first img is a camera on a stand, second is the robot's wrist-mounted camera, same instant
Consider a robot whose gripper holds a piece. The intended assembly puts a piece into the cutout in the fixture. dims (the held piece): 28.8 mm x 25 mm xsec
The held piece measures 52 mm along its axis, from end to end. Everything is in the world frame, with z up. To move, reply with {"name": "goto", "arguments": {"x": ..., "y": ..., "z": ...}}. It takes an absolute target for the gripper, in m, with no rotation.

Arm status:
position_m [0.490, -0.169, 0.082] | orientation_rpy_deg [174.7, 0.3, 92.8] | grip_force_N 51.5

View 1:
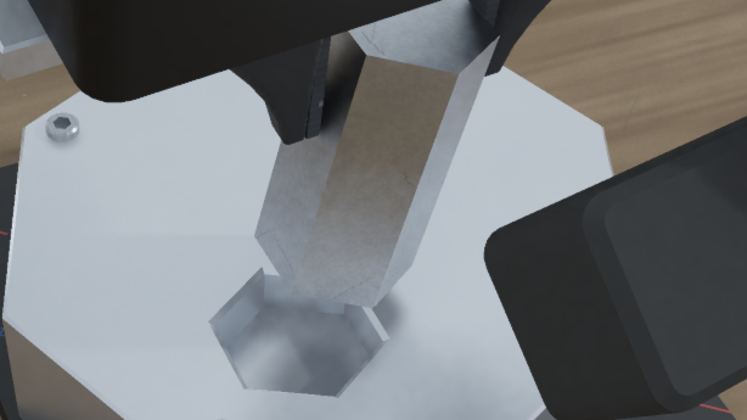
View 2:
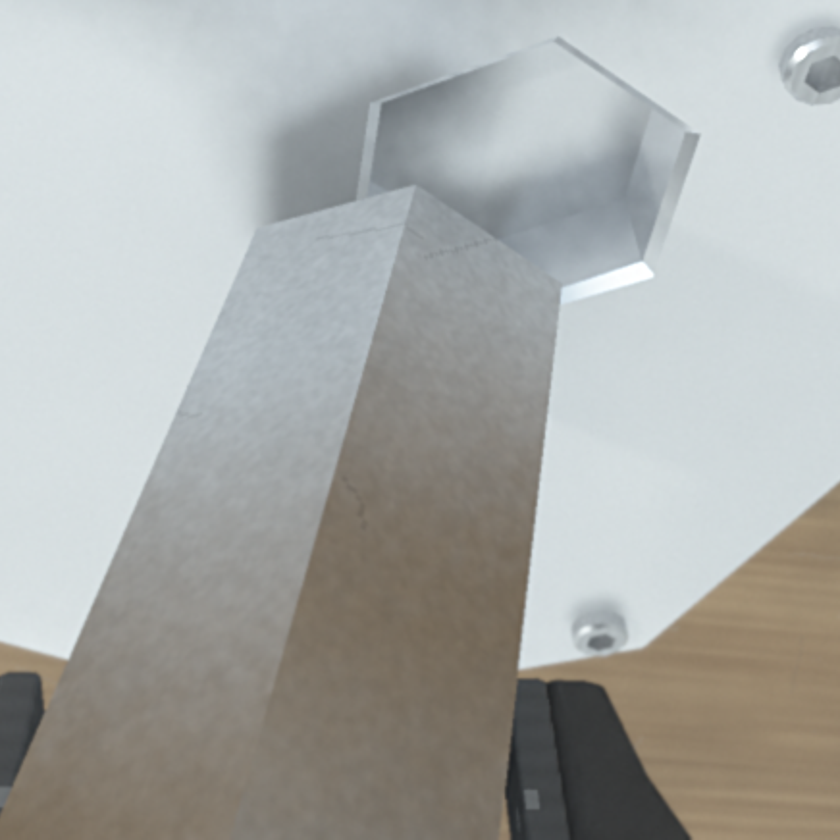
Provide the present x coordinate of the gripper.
0.490
